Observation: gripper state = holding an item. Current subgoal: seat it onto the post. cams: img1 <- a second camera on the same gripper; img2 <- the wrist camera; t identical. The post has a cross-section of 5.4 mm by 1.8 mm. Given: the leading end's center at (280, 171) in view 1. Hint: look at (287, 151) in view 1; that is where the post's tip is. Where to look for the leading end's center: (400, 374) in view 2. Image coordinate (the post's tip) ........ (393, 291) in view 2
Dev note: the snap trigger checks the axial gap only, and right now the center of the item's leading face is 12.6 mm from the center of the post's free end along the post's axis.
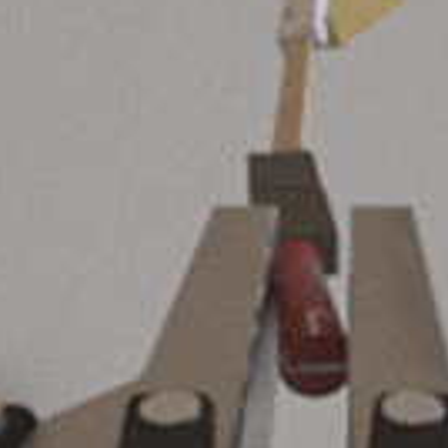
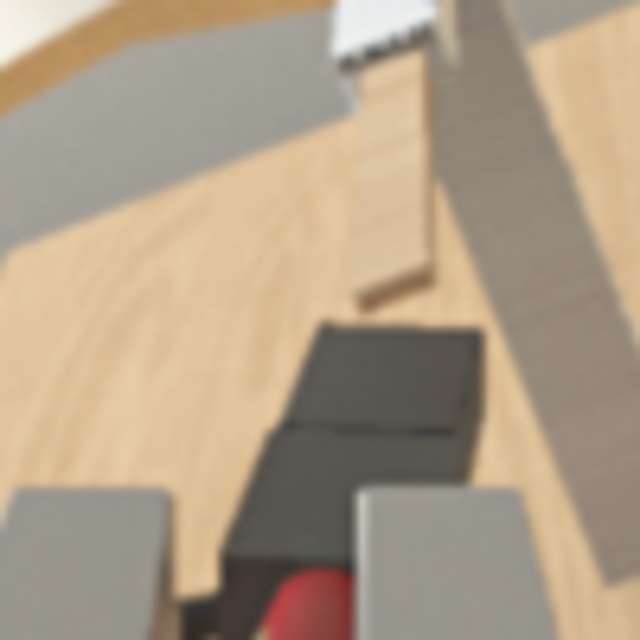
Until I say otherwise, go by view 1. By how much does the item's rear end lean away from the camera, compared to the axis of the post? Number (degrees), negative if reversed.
-4

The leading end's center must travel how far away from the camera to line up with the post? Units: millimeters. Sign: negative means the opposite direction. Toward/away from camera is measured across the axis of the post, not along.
1.3

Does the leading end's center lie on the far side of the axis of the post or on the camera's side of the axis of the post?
Camera's side

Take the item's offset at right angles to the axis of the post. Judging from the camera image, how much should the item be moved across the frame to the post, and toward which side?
0.7 mm toward the right

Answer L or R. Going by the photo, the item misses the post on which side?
L

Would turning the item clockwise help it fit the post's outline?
No.

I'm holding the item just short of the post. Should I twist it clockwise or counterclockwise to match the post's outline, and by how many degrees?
Counterclockwise, 22 degrees.

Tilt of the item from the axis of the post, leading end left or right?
Left

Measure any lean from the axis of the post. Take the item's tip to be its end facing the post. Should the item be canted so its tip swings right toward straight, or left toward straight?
Right

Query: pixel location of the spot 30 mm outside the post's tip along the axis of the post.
(278, 226)

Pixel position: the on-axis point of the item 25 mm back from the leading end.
(291, 230)

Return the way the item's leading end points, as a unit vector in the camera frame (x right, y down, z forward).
[-0.12, -0.35, 0.93]

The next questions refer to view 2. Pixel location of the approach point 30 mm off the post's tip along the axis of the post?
(391, 447)

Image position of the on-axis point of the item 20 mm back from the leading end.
(360, 504)

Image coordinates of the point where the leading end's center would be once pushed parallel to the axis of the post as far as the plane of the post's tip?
(400, 313)

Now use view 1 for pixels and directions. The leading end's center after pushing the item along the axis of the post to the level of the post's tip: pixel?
(283, 143)

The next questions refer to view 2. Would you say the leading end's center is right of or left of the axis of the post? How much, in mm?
Right, 0.5 mm

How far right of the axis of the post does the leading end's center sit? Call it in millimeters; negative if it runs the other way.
0.5
